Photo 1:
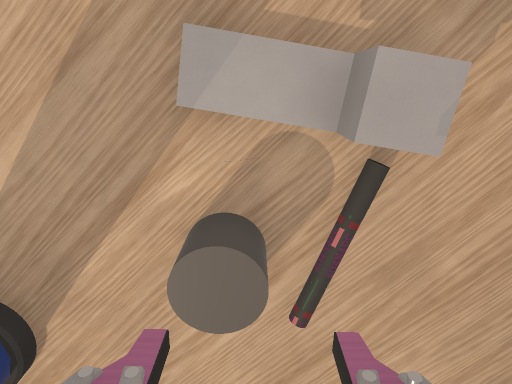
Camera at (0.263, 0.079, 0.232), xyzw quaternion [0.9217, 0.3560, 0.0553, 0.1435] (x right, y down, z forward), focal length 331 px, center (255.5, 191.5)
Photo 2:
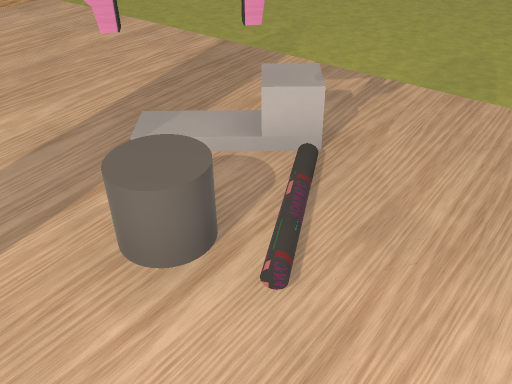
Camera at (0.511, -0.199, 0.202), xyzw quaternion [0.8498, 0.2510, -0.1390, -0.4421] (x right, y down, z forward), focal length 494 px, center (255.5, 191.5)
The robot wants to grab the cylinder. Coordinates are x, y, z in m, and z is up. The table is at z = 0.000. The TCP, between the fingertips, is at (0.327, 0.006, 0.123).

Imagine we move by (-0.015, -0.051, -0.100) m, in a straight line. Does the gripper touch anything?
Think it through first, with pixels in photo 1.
Path of the gripper's tip: (251, 340) to (190, 269)
Height above the table: 0.123 m to 0.023 m
After 0.077 m, a finger hits the cylinder at (257, 278).
Answer: Yes

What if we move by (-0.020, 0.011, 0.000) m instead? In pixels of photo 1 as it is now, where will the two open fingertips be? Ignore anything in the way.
(145, 292) and (317, 295)
